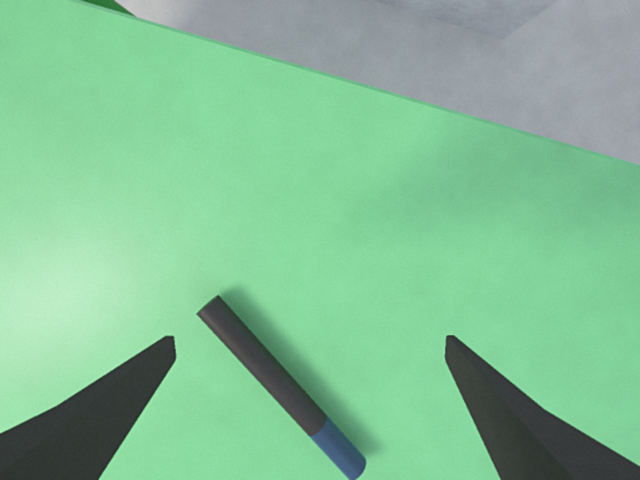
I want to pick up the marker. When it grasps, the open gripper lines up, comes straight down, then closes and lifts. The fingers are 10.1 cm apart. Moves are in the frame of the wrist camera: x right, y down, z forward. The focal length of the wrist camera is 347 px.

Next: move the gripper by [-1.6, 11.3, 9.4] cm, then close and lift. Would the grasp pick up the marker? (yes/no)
no

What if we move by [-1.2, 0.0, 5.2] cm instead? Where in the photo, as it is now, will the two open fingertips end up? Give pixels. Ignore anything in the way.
[194, 316] and [386, 315]

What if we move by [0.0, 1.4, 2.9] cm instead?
[201, 357] and [421, 357]
